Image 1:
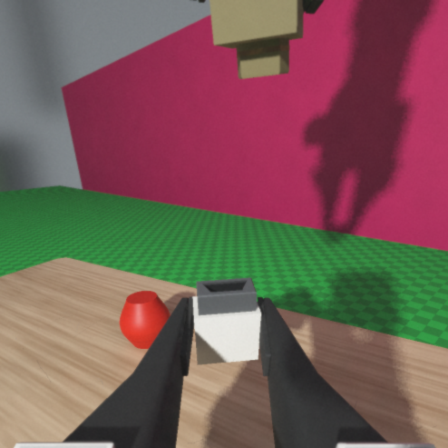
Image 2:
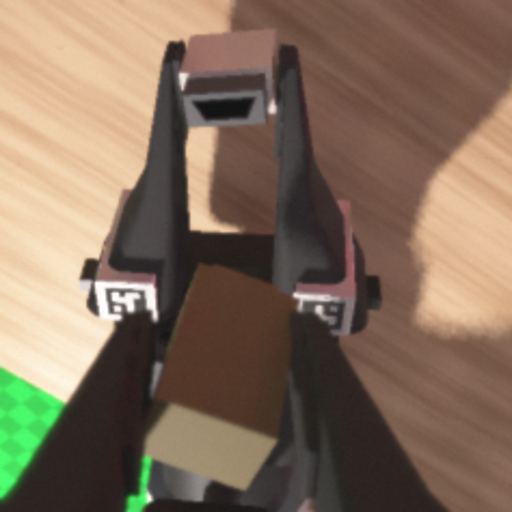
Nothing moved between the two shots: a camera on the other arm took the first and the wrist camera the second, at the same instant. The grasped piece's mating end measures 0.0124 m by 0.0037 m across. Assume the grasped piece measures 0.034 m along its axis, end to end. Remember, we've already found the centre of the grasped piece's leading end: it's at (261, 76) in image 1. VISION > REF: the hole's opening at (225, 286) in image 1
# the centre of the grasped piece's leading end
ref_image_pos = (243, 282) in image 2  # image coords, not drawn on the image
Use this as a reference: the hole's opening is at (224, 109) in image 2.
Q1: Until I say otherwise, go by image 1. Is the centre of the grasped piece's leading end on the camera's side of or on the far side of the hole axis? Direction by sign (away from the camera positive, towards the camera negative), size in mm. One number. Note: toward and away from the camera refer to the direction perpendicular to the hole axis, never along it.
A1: 0.6

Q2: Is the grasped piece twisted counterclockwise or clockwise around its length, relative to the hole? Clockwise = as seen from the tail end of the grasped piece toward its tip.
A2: clockwise

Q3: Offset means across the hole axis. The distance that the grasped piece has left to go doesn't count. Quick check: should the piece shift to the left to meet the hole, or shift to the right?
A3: It should shift to the left.

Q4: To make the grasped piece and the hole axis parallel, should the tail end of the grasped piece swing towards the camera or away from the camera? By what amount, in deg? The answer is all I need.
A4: 0°

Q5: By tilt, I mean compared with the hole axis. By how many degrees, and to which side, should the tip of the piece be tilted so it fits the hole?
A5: 6° to the left

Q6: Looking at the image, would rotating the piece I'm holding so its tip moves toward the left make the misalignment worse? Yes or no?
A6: No

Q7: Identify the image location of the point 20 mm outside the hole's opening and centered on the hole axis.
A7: (225, 230)

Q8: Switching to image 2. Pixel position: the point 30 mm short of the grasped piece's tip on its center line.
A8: (208, 421)

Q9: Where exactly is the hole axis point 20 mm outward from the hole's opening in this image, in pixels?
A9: (216, 156)

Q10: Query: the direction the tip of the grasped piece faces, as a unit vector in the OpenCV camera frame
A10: [0.20, -0.64, 0.74]

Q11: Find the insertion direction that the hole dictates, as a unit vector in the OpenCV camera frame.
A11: [0.10, -0.65, 0.75]

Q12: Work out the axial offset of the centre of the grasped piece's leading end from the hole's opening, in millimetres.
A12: 59.3 mm

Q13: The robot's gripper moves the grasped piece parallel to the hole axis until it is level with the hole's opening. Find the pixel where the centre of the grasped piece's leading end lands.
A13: (262, 110)

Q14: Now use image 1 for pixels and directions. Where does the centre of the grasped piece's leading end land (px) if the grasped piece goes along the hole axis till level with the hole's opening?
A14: (251, 286)
